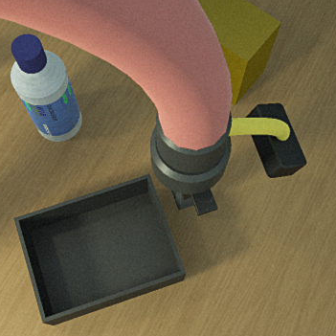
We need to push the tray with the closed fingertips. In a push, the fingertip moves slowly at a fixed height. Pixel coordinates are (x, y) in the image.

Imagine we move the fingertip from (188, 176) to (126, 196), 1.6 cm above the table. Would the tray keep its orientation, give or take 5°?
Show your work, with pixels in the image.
In the image, it goes mostly left.
The center of mass is at (102, 251).
The push's line passes above the center of mass.
Pushing left, above the center of mass, turns it counterclockwise.
Answer: No.
